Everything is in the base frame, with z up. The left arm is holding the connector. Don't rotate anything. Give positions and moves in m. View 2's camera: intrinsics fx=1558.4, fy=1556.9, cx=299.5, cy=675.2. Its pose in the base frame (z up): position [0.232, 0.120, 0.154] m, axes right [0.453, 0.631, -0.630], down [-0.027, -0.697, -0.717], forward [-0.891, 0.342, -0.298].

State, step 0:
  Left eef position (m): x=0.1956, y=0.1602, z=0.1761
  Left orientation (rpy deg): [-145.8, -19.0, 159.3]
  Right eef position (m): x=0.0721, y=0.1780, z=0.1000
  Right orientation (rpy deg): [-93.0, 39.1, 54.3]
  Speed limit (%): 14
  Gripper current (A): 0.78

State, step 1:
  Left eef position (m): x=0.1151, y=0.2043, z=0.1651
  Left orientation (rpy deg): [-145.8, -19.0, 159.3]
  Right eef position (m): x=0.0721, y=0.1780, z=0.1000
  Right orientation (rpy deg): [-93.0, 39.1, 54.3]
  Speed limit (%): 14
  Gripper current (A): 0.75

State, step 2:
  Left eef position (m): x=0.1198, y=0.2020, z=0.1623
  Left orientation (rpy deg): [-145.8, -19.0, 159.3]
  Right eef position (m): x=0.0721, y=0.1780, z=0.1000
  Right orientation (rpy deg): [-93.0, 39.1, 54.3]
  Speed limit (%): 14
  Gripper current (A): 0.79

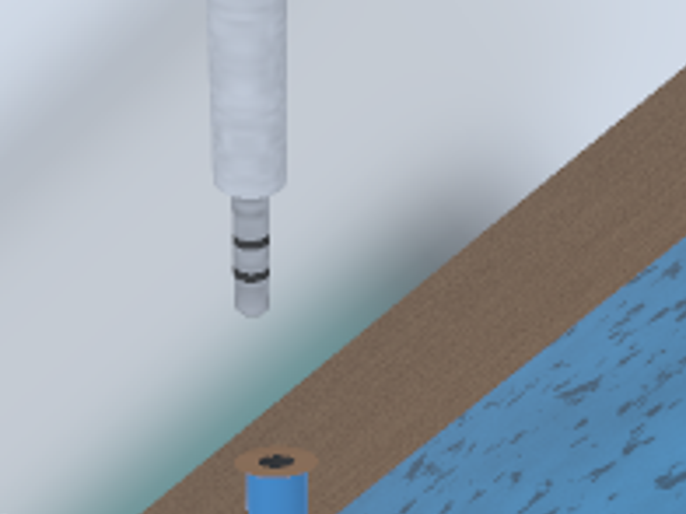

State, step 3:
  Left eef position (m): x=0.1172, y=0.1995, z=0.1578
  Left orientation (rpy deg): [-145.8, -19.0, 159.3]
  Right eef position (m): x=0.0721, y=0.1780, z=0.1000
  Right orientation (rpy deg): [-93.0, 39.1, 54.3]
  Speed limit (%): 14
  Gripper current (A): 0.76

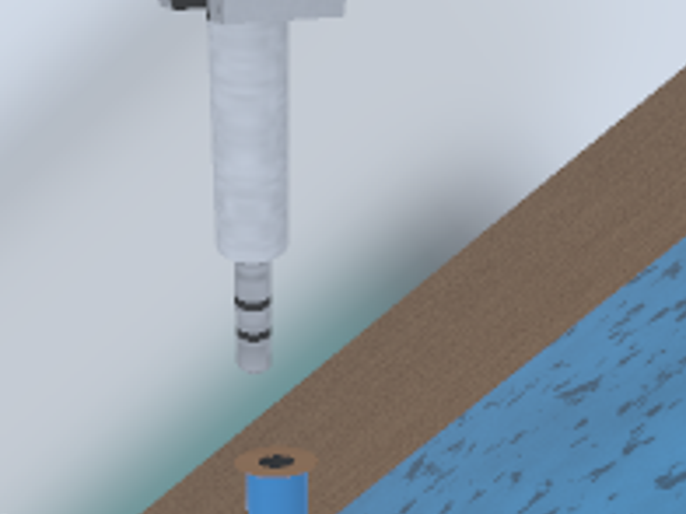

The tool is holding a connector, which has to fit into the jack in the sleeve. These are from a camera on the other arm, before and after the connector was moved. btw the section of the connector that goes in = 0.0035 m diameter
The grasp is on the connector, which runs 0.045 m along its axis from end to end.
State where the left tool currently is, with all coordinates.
x=0.1172, y=0.1995, z=0.1578
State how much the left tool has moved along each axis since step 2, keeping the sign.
x=-0.0026, y=-0.0025, z=-0.0045
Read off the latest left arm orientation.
[-145.8, -19.0, 159.3]
